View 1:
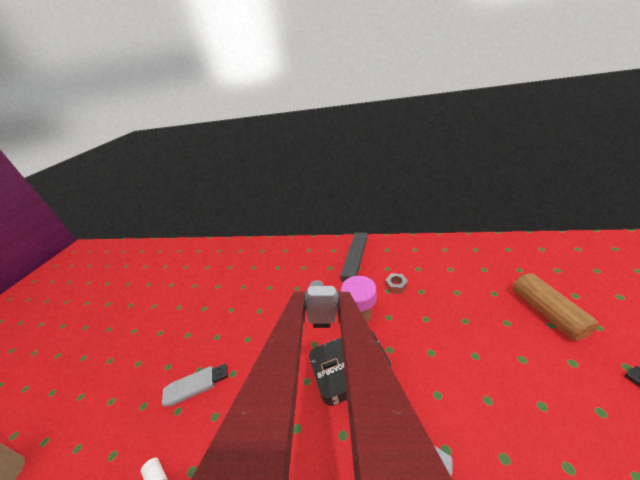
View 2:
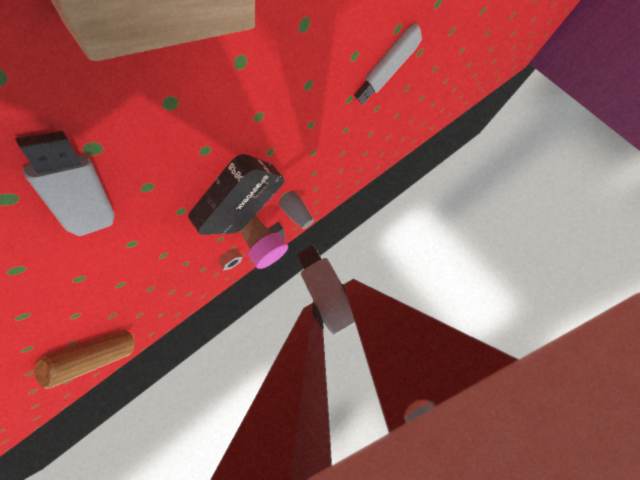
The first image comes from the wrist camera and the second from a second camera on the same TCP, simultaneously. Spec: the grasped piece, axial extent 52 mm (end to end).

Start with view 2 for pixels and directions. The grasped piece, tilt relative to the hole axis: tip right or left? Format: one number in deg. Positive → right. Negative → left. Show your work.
Tip at (305, 250)
50 mm back along its center line: (344, 324)
If it were straight, that would be at (357, 316)
The difference has a component of 14.7 px left
At about 1.8 px/mm, that's 14.7 / 1.8 = 8.2 mm
Its rear end leans asin(8.2 / 50) = 9° that way, so its tip points right
Final answer: 9
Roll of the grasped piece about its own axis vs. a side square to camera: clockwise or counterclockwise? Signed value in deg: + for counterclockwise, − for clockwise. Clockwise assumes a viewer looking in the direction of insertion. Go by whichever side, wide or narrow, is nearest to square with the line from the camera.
7
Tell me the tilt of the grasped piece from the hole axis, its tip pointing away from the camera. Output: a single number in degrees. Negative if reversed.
16
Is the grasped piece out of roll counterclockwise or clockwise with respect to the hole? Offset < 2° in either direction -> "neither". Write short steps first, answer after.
Across its tip, its midline runs from (297, 255) to (314, 245)
Matched to the hole, that would run from (299, 256) to (312, 244)
So it's rolled about 19° clockwise
Final answer: Clockwise
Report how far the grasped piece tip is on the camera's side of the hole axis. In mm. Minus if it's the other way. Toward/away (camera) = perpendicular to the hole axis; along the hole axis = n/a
-0.4
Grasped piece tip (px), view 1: (321, 325)
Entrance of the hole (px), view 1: (330, 364)
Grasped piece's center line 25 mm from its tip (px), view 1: (321, 310)
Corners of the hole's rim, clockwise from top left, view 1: (321, 364), (336, 358), (338, 364), (323, 370)
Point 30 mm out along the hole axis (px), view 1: (324, 343)
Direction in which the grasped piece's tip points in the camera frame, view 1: [0.00, 0.62, 0.79]
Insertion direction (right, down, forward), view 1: [0.15, 0.80, 0.58]
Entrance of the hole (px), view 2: (260, 190)
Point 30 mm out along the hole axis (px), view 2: (286, 223)
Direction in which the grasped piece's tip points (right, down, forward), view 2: [-0.44, -0.76, 0.48]
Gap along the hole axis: 51.2 mm
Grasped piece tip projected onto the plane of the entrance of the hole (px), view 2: (259, 190)
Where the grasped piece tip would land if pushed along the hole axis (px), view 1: (331, 364)
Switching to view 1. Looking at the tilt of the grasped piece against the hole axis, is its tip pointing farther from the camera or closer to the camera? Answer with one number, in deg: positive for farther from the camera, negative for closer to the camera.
18
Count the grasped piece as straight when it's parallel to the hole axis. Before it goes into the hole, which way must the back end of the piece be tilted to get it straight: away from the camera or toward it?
The back end must be tilted 18° away from the camera.
